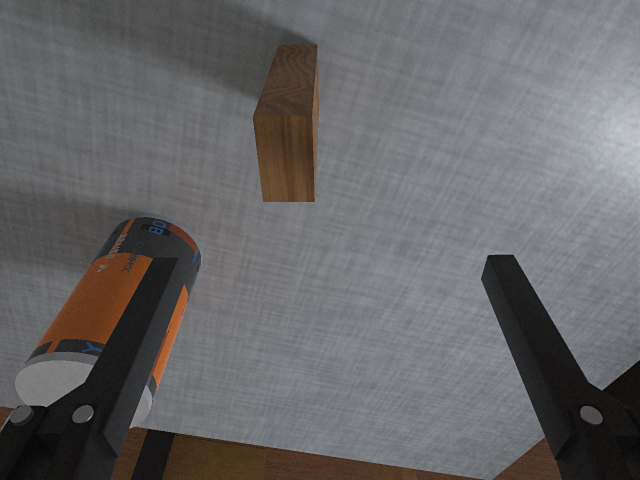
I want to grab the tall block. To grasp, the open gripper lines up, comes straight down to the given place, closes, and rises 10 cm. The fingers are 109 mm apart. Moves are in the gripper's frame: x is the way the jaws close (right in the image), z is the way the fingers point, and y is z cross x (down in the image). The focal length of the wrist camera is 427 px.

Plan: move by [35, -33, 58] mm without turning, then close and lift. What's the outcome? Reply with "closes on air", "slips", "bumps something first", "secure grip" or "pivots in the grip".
bumps something first
